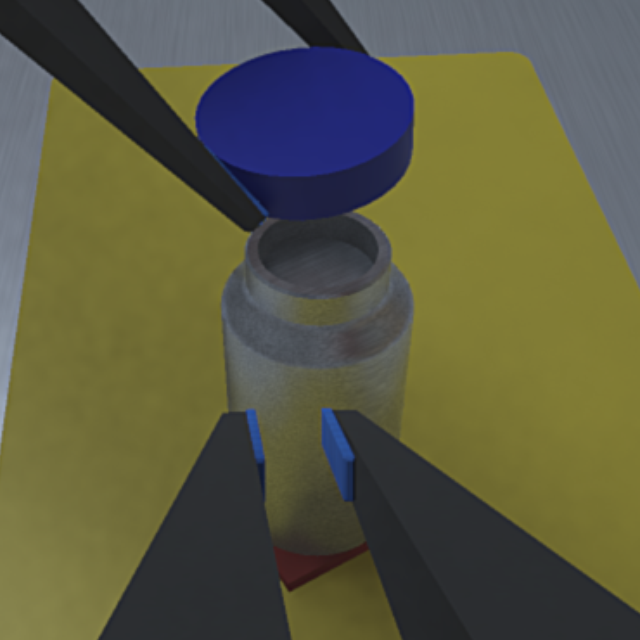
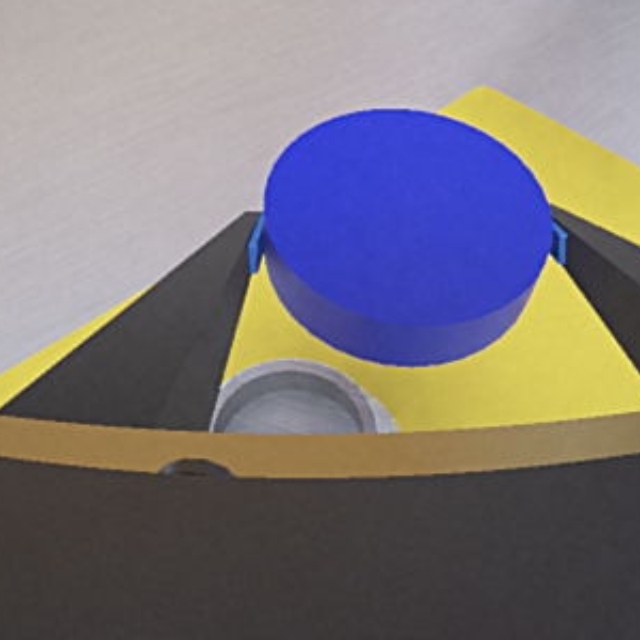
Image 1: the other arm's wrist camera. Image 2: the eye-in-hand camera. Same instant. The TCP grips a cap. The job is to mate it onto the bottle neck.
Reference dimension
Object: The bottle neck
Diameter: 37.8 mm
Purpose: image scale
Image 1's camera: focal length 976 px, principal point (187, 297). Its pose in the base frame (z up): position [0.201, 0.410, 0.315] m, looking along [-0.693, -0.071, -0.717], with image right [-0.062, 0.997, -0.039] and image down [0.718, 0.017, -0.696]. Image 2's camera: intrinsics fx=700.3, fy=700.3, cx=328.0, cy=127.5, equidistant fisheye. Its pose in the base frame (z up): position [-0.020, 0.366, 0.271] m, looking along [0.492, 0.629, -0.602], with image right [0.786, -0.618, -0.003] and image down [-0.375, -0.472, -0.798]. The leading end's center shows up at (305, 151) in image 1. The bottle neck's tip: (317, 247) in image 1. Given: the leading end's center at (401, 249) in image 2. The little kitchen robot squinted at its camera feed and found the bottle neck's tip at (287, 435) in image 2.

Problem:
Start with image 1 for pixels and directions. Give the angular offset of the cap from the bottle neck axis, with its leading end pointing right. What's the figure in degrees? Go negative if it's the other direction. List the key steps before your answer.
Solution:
Leading end at (305, 151)
10 mm back along its center line: (303, 111)
If it were straight, that would be at (305, 109)
The difference has a component of 2.7 px left
At about 4.98 px/mm, that's 2.7 / 4.98 = 0.5 mm
Its tail end leans asin(0.5 / 10) = 3° that way, so its leading end points right
So: +3

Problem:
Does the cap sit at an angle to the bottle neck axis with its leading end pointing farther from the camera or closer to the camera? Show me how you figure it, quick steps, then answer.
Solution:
If it were straight, the cap would be seen about 56° from end-on
It's seen about 52° from end-on
Its tail end leans 56 - 52 = 4° closer to the camera, so its leading end points farther from the camera
So: Farther

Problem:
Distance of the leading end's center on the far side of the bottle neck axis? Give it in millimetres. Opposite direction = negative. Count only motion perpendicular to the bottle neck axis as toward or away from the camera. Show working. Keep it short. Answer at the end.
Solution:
Image 1: leading end at (305, 151), bottle neck at (317, 247)
Image 2: leading end at (401, 249), bottle neck at (287, 435)
Let g be the gap along the axis, d the offset away from image 1's camera, and s the offset to the right in image 1
s ≈ -3.1 mm
In image 1 it looks 20.1 mm out along the axis: 0.77 g + 0.64 d + 0.01 s = 20.1
In image 2 it looks 23.1 mm across the axis (right is positive): -0.91 d - 0.42 s = 23.1
Solving: g = 46.1 mm, d = -24.0 mm
So: -24.0

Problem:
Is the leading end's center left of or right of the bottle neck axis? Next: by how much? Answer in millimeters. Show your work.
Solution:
Leading end at (305, 151), bottle neck at (317, 247)
Gap along the axis ≈ 45.8 mm
Pushed straight on, it lands at (303, 310)
Its miss has a component of 12.6 px left
Scale that way ≈ 4.04 px/mm
Offset = 12.6 / 4.04 = 3.1 mm
So: 3.1 mm left
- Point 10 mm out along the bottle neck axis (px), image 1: (318, 217)
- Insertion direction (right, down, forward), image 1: [0.07, 0.74, 0.67]
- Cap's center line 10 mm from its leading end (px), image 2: (410, 207)
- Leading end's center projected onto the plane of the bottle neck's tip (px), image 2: (389, 384)
